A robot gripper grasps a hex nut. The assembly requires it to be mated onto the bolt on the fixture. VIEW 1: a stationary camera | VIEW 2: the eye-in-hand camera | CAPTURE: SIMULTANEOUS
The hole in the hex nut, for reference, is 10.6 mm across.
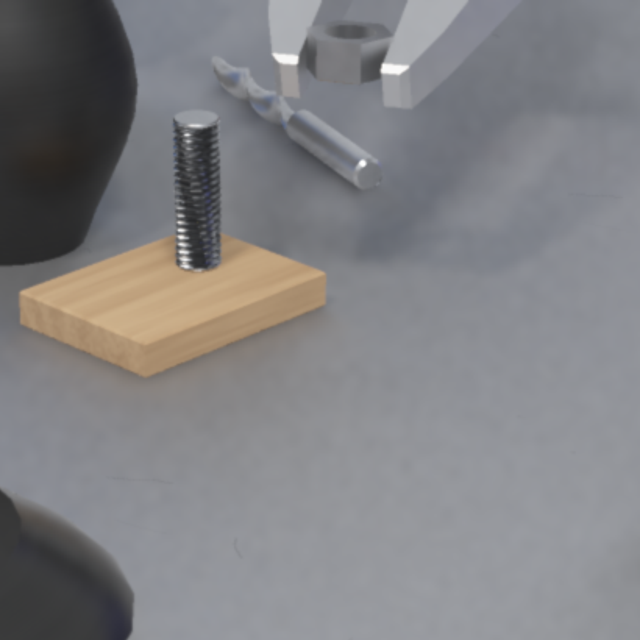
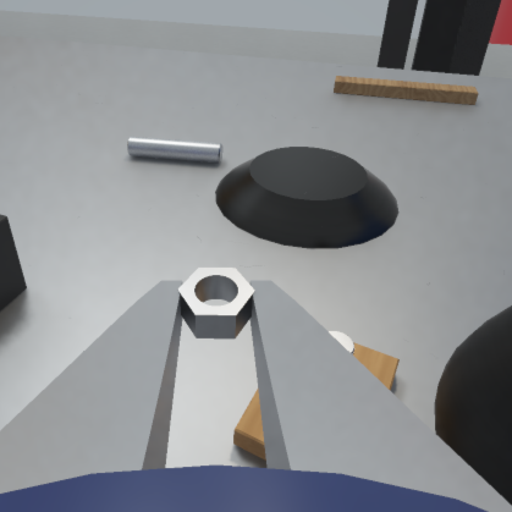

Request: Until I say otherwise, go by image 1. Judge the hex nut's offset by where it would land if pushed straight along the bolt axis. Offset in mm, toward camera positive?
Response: 7.4 mm

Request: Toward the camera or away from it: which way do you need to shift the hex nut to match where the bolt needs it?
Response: Away

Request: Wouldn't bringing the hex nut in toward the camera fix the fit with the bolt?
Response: No

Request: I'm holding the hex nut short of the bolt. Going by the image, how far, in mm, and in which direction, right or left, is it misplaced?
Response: 31.4 mm, right

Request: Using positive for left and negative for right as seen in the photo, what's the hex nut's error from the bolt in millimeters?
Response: -31.4 mm

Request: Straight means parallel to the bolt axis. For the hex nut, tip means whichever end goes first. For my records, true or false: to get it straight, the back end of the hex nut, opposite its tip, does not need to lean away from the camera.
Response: True
